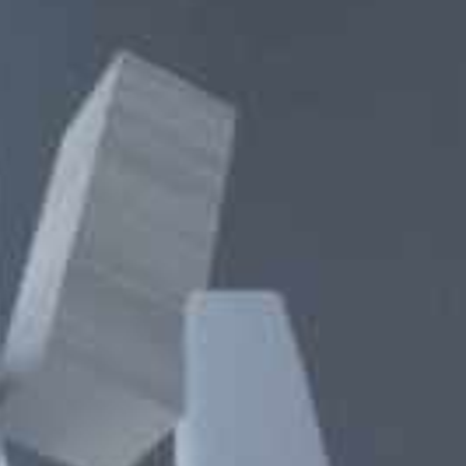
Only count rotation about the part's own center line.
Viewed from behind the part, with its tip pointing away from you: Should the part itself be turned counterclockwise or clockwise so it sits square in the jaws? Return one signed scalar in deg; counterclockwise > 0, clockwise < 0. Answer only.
26

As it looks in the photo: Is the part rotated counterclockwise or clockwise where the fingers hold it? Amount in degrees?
clockwise, 26 degrees

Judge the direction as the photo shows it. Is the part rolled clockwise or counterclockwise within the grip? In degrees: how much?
clockwise, 26 degrees
